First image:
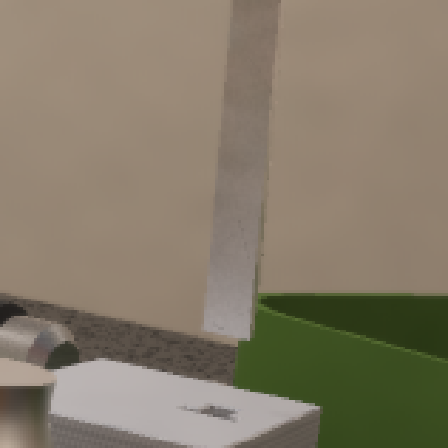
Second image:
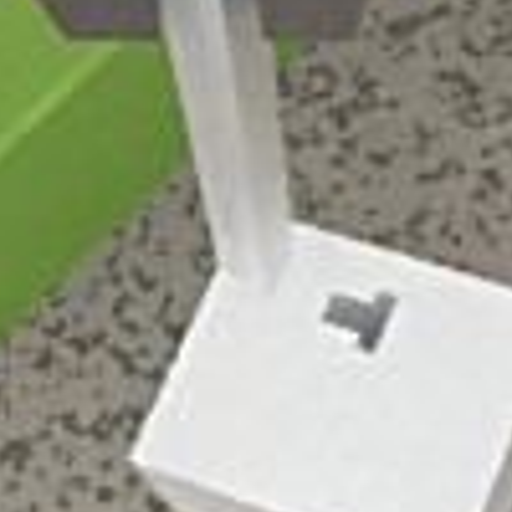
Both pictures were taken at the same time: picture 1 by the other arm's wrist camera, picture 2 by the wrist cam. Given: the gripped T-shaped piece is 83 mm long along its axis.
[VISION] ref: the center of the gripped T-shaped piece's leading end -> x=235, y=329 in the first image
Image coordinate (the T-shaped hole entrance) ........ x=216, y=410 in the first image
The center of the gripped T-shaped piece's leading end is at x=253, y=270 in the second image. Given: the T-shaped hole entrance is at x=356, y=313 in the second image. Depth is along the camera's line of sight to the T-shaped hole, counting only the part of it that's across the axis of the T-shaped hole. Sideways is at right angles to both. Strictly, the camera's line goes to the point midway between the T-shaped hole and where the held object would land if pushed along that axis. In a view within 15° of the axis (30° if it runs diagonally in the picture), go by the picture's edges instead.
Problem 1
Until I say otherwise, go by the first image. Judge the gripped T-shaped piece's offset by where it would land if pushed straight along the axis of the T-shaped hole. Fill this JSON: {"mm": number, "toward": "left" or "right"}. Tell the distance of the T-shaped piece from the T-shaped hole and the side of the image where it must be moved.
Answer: {"mm": 1.0, "toward": "left"}
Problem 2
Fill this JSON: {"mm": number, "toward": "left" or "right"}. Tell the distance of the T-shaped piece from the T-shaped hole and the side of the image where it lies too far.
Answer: {"mm": 1.0, "toward": "right"}
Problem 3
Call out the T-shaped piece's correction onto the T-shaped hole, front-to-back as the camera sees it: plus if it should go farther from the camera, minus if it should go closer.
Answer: -11.3 mm
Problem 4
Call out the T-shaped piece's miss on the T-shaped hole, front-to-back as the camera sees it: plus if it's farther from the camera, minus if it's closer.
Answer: +11.3 mm
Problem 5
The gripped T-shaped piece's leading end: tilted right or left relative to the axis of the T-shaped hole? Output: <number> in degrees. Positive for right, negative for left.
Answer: +3
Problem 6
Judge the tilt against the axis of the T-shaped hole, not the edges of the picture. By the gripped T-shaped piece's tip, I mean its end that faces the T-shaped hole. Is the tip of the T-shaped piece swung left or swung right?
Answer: It's swung right.
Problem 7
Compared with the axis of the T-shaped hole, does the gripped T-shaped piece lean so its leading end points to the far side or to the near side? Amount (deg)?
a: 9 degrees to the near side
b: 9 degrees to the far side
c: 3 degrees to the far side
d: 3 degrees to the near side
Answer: b
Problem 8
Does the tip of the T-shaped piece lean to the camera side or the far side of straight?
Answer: It leans to the far side, by 9°.
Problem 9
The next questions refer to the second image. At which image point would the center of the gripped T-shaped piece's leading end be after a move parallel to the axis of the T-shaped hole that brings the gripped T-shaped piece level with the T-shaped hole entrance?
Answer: x=270, y=307
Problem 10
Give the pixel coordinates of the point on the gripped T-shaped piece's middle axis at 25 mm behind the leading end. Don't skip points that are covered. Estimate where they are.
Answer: x=236, y=172
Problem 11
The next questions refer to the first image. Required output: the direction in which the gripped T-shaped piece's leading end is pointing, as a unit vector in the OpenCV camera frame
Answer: [-0.08, 0.98, 0.20]
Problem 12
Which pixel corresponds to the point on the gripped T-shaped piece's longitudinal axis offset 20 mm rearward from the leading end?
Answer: x=246, y=202
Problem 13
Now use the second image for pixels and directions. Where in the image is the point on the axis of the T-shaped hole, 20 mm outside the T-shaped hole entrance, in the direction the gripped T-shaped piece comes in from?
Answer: x=331, y=238
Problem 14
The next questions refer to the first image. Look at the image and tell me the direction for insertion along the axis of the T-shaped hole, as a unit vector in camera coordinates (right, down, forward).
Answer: [-0.14, 0.99, 0.05]
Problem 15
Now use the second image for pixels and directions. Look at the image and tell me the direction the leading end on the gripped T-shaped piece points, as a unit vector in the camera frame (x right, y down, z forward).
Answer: [0.00, 0.21, 0.98]
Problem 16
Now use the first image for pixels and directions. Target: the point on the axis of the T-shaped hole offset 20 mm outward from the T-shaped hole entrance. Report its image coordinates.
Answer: x=236, y=275
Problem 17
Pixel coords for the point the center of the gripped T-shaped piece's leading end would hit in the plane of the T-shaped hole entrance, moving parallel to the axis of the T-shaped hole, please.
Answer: x=225, y=396
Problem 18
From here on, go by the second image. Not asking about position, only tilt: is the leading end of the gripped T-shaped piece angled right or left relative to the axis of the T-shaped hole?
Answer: left
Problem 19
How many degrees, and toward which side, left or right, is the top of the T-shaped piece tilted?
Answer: 7 degrees, right
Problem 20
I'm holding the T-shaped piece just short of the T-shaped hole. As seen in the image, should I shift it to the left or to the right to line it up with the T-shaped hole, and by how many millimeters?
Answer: To the right, 10.0 mm
